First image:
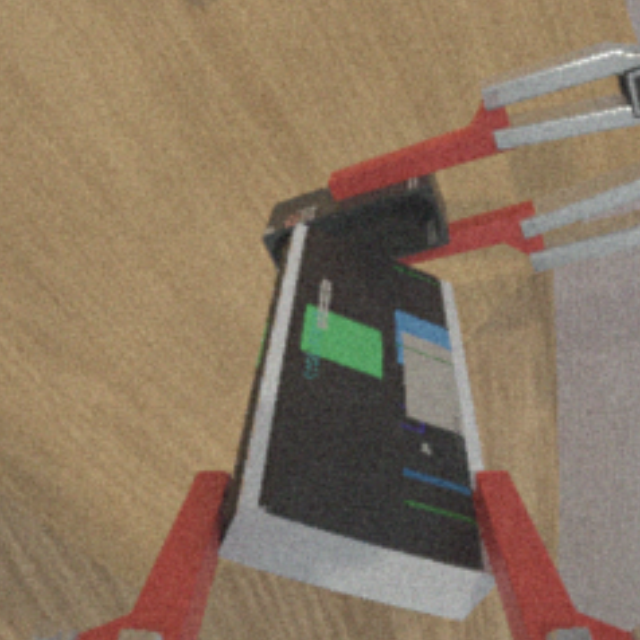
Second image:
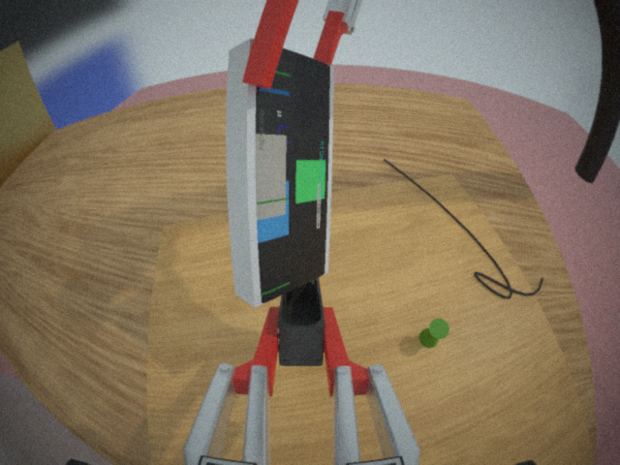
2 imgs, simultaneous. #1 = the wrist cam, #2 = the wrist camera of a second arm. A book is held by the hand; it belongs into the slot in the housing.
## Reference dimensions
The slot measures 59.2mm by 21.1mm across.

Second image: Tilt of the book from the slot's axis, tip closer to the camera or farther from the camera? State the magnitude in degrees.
2° farther

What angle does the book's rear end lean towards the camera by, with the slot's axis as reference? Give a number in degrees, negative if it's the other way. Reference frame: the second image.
2

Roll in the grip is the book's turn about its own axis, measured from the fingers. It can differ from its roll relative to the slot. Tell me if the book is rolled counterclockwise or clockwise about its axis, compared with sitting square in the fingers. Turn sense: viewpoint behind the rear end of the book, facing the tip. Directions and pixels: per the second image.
Clockwise

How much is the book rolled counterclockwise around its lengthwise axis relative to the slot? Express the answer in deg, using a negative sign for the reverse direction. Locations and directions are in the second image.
-44

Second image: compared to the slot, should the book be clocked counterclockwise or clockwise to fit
counterclockwise

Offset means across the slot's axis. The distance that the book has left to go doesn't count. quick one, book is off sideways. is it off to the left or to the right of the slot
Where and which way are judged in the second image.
to the left

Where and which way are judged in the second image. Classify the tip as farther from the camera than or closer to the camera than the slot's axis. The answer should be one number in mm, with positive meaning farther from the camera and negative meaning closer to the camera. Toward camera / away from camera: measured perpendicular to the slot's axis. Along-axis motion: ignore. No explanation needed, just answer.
-0.2
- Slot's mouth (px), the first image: [355, 239]
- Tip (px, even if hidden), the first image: [364, 274]
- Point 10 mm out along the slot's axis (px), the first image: [353, 253]
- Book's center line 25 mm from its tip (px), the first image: [363, 313]
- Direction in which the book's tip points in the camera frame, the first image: [-0.02, -0.47, 0.88]
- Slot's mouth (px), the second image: [301, 296]
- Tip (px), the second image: [285, 282]
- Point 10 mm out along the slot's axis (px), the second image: [301, 281]
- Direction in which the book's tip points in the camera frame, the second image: [-0.02, 0.96, 0.29]
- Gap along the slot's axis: 9.4 mm
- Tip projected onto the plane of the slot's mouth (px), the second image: [286, 297]
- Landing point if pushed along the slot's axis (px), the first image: [365, 260]

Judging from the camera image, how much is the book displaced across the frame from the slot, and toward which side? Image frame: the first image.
4.4 mm toward the right

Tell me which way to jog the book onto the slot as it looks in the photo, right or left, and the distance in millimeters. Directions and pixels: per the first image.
Left, 4.4 millimeters
